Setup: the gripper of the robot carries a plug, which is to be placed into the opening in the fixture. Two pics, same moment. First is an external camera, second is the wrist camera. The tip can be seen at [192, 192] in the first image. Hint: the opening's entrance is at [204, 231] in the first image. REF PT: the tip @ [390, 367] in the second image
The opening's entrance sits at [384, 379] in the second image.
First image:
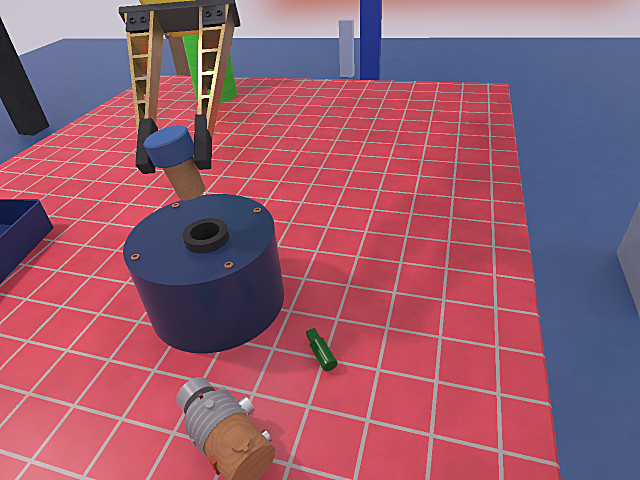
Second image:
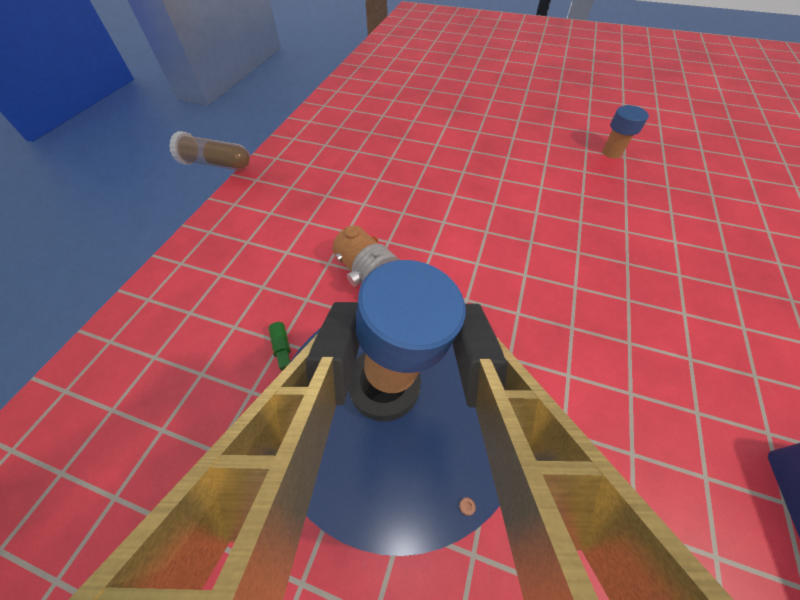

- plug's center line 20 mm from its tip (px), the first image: [180, 167]
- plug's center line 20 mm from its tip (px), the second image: [399, 341]
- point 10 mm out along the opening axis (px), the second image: [383, 369]
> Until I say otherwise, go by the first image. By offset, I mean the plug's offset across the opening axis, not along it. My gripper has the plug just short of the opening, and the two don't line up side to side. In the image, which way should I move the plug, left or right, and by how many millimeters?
Right, 1.6 mm
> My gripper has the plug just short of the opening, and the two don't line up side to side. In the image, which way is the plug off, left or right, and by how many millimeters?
Left, 1.6 mm
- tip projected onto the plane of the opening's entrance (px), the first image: [201, 225]
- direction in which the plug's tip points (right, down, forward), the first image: [0.24, 0.76, 0.60]
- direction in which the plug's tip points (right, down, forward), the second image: [-0.16, 0.57, 0.81]
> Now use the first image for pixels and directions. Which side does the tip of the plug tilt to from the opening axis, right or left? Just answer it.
right
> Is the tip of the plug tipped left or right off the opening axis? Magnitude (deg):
9.2 degrees right
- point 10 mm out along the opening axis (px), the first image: [201, 219]
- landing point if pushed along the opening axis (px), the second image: [392, 395]
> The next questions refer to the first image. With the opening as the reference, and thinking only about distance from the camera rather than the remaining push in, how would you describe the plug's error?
Further from the camera than the target
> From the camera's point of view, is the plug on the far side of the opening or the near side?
The far side
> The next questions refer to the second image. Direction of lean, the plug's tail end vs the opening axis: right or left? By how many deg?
9.6 degrees right
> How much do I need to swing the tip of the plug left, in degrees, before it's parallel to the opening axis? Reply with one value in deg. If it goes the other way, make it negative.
-9.6
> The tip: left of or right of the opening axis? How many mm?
3.2 mm right
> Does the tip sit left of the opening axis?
no
